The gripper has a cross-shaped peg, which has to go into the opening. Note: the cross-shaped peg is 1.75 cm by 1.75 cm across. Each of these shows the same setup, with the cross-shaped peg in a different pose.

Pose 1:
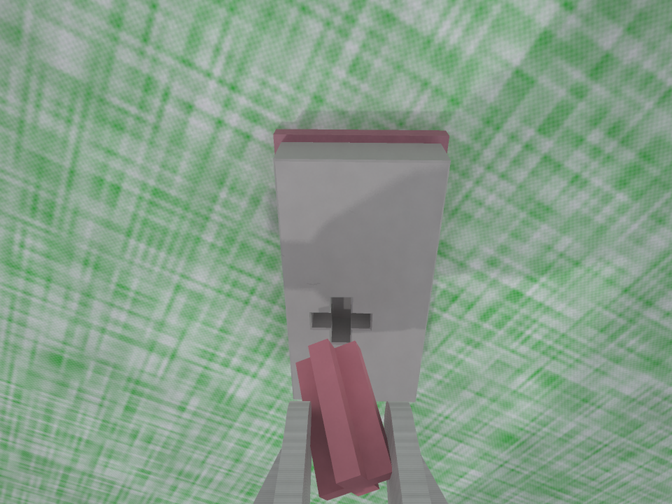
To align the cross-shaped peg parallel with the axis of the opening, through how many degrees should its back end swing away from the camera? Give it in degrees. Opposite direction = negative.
-15
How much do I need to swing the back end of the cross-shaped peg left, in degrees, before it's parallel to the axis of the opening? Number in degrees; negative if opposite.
15
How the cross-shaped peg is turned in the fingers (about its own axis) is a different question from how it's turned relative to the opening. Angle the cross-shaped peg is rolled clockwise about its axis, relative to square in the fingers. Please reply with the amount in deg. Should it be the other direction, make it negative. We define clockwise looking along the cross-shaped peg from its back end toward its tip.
-18
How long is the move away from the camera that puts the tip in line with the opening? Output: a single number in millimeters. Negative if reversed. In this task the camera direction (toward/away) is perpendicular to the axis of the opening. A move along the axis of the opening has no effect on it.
0
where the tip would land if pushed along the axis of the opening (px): [330, 321]
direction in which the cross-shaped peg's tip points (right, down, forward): [-0.22, -0.72, 0.66]

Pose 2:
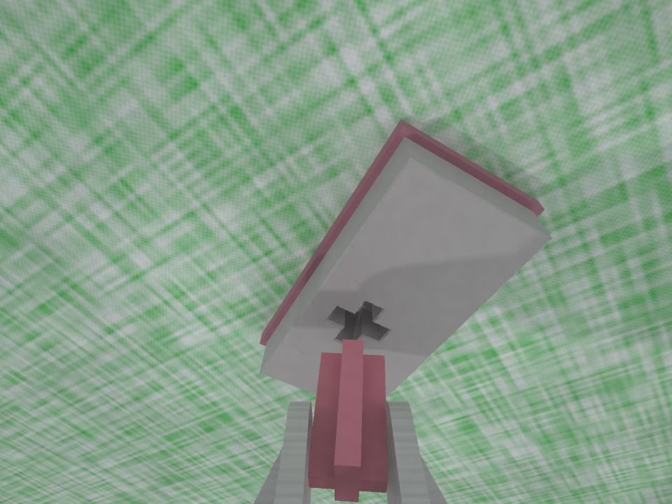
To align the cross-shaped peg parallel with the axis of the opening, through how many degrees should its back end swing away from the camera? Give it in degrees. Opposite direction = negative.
-3
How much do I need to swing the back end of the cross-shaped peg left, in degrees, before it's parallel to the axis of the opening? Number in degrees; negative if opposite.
-1
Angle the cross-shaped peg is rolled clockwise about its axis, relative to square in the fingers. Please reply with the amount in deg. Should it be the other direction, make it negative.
0
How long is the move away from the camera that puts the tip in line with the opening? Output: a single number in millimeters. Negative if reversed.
-3
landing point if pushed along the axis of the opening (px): [353, 332]
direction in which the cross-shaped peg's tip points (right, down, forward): [0.07, -0.61, 0.79]

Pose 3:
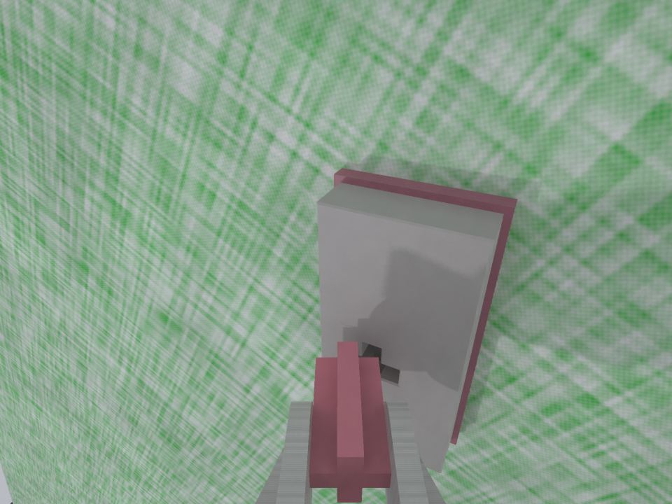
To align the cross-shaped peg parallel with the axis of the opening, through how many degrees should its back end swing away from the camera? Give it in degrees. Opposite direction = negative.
9
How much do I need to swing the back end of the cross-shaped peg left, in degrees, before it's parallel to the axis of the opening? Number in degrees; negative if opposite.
25
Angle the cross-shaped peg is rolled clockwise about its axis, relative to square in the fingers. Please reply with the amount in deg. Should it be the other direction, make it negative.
0
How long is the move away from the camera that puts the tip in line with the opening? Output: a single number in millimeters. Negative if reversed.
4
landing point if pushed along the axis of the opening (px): [356, 348]
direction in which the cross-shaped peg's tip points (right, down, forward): [0.00, -0.53, 0.85]

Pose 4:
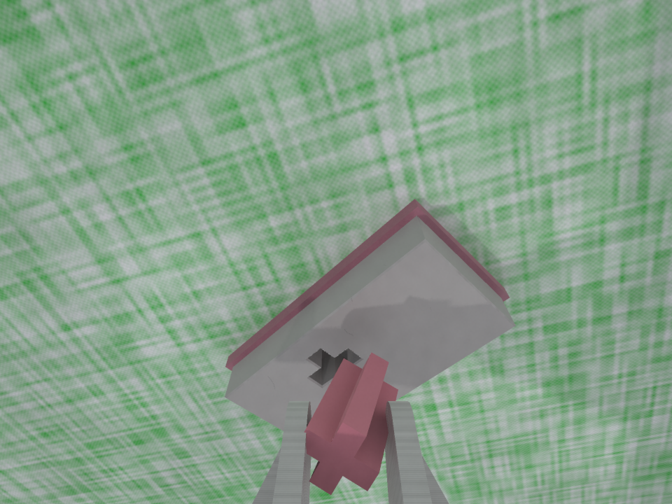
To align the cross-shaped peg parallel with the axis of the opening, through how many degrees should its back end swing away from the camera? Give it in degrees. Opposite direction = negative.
20
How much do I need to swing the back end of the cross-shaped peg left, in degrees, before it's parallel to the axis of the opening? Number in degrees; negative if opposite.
-14
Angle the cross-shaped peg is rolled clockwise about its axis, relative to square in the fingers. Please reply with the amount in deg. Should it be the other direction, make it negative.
25
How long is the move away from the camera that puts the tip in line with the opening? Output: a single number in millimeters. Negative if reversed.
8
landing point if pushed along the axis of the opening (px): [364, 349]
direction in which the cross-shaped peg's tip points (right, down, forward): [0.26, -0.20, 0.95]

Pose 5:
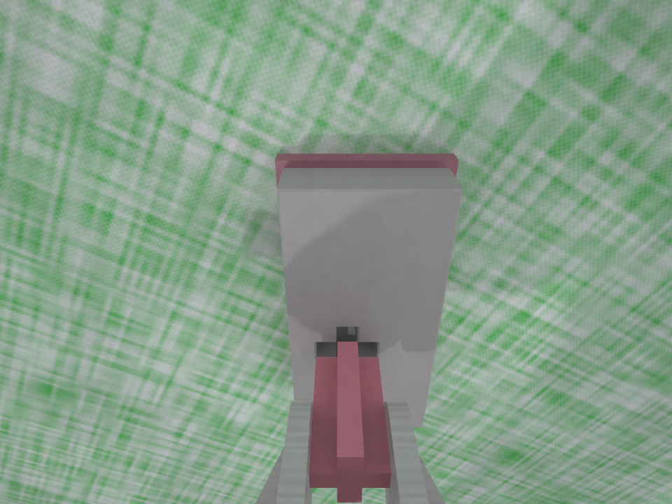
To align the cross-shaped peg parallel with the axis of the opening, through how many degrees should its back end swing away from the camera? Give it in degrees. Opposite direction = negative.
0
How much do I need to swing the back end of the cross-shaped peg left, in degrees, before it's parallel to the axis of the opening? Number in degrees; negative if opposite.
0
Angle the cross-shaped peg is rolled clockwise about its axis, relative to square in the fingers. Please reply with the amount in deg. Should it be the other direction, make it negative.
0
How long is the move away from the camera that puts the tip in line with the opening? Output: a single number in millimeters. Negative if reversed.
0
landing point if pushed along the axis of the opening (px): [346, 350]
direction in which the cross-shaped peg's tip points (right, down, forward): [0.00, -0.53, 0.85]

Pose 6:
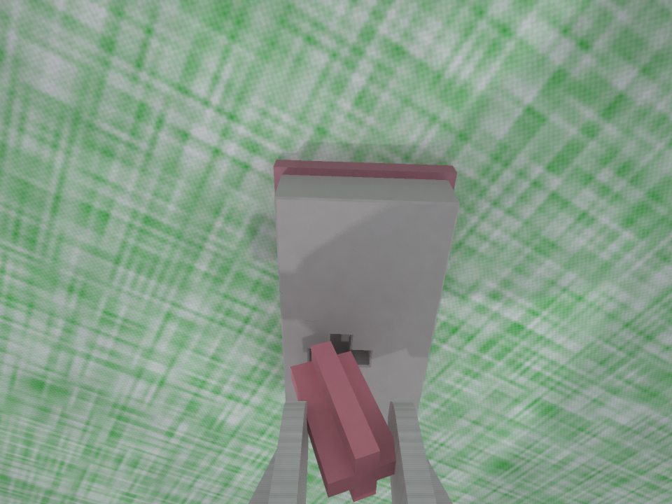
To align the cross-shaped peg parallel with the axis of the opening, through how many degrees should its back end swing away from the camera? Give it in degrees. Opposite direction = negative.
-1
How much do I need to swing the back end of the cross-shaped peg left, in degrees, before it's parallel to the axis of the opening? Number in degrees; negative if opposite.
20
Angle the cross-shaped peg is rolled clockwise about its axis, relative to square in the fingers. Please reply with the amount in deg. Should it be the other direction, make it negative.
0
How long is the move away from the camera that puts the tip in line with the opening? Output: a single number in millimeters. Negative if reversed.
2
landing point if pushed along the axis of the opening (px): [322, 352]
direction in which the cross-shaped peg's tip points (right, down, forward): [-0.32, -0.52, 0.79]

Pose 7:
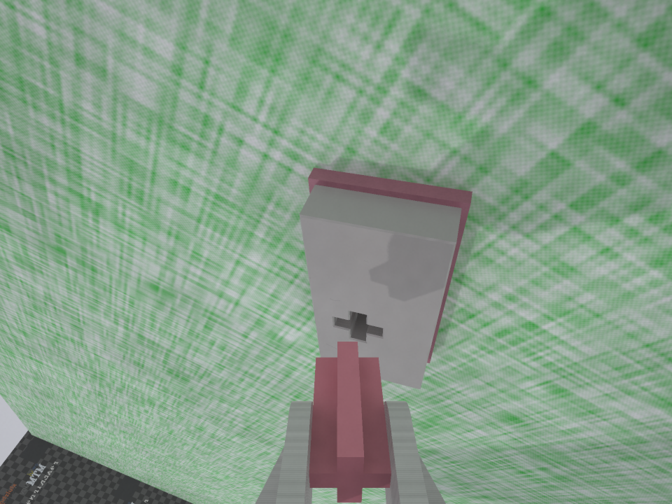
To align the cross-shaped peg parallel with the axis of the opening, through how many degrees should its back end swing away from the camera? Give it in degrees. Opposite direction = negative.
19
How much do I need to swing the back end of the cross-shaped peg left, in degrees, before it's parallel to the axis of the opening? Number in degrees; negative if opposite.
14
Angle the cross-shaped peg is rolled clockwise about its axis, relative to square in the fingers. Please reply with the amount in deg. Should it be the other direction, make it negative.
0
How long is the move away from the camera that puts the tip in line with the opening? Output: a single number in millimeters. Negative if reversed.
21
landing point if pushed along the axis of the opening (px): [368, 295]
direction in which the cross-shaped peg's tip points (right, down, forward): [0.00, -0.53, 0.85]

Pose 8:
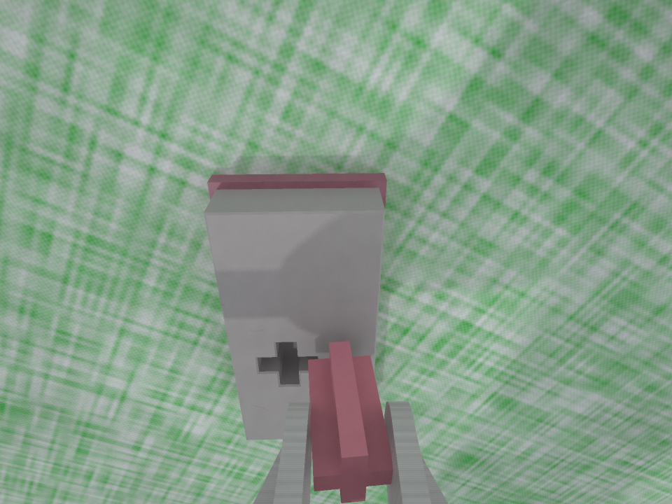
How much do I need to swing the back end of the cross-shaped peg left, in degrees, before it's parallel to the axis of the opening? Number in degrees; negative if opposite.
4
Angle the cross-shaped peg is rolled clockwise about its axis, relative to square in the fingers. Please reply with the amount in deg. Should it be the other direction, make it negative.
0
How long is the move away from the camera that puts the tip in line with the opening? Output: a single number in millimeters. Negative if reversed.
6
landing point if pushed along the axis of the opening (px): [338, 350]
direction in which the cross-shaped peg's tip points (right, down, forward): [-0.09, -0.53, 0.85]
